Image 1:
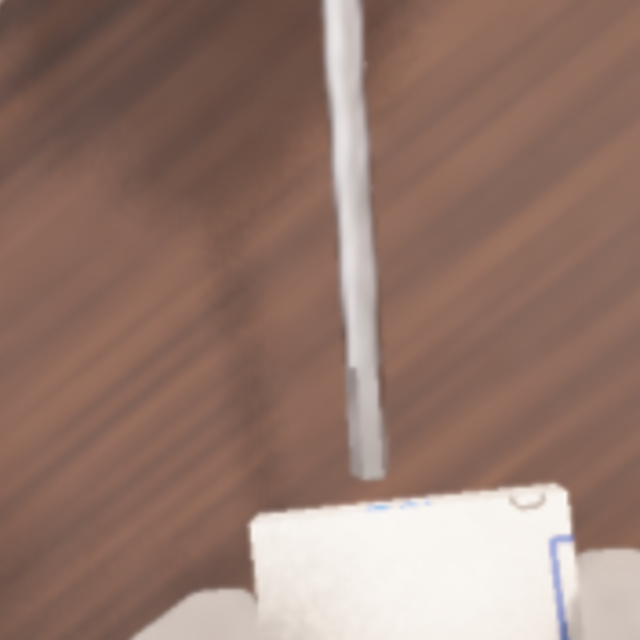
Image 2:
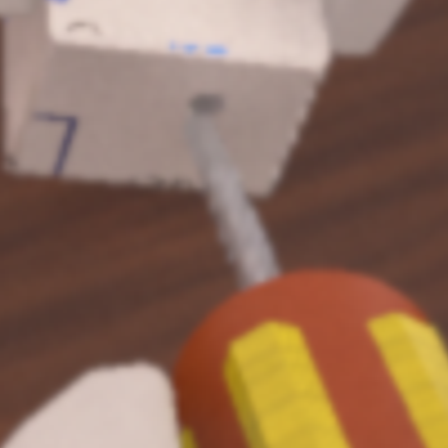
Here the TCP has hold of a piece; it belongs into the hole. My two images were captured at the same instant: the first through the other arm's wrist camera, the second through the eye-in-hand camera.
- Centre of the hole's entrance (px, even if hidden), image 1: x=362, y=506
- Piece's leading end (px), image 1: x=371, y=473
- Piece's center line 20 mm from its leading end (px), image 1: x=356, y=242
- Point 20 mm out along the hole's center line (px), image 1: x=336, y=266
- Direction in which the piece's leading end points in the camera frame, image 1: [0.08, 0.92, 0.38]
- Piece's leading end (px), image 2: x=198, y=127
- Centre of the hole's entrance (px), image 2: x=206, y=105
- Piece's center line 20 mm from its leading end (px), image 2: x=239, y=229
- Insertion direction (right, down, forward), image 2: [-0.04, -0.76, 0.65]
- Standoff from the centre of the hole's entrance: 3 mm
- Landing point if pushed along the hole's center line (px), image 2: x=196, y=104
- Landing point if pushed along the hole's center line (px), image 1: x=374, y=505

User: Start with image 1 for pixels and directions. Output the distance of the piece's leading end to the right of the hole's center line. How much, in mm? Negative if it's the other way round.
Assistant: 1

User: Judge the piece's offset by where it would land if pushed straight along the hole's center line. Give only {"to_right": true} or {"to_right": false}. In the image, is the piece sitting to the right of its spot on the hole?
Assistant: {"to_right": true}

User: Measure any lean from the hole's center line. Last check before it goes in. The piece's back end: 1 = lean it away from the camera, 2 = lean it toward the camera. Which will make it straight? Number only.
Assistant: 1

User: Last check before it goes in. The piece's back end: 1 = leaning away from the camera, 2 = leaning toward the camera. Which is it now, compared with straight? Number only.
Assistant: 2

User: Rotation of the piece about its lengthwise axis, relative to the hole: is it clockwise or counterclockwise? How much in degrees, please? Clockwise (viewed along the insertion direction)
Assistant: Unclear from this view: somewhere between 4.0 degrees clockwise and 39.0 degrees counterclockwise. A closer look or another angle would help.
